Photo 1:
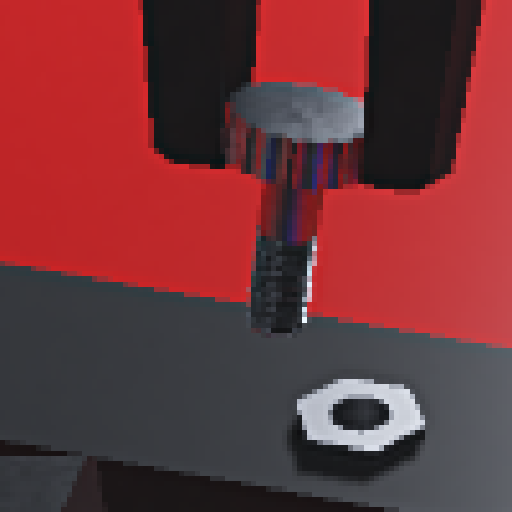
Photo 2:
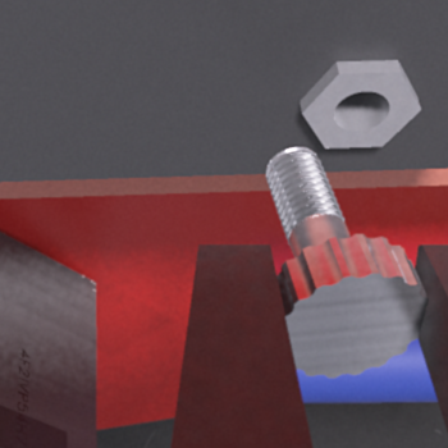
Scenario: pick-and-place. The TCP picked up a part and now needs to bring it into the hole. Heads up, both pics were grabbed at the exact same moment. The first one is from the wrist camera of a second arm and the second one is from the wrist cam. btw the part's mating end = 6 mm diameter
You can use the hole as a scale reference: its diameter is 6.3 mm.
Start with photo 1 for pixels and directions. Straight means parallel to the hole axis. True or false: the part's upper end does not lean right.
false

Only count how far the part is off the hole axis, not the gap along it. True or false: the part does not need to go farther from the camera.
True

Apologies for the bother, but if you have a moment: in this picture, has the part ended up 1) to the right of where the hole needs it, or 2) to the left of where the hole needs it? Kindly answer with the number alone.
2

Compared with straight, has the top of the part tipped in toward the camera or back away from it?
It has tipped 5 degrees back away from the camera.

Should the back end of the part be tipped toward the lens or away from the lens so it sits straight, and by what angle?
Toward the lens, 5°
